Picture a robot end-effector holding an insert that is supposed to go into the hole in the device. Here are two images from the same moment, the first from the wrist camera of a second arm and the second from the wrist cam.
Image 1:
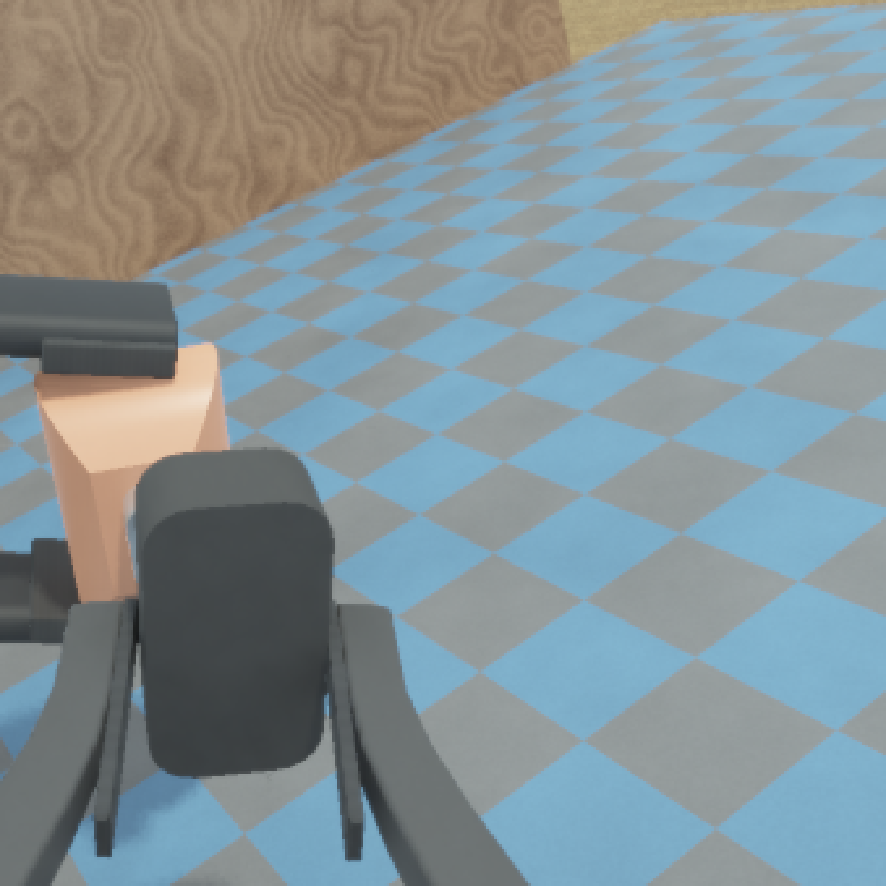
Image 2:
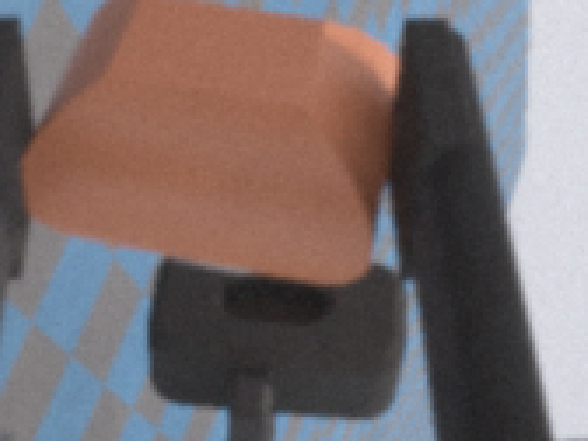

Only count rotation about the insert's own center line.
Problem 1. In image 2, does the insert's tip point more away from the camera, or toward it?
Away
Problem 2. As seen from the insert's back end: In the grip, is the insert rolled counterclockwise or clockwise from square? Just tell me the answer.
Clockwise
